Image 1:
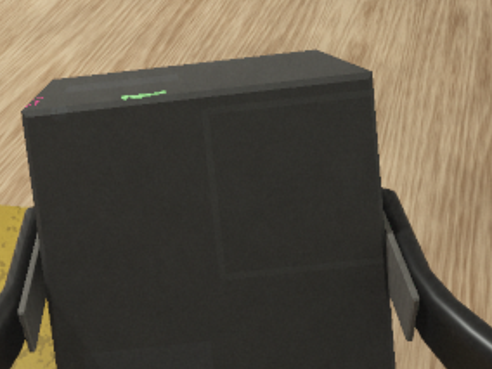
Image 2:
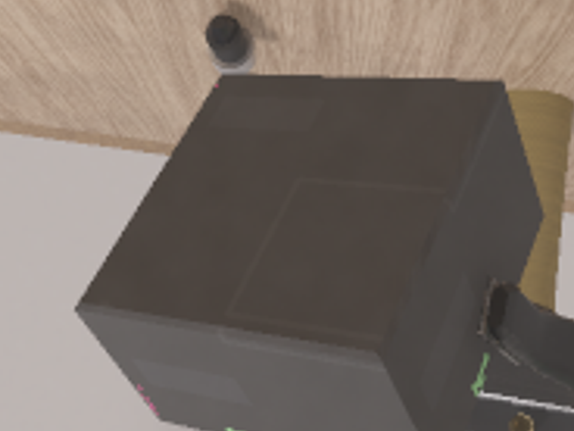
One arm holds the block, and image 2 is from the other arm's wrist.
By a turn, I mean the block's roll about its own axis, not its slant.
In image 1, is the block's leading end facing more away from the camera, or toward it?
away
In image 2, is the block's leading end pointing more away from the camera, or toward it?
toward
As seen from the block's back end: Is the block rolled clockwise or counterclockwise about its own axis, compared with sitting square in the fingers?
counterclockwise
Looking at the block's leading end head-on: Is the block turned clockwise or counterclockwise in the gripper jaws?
clockwise
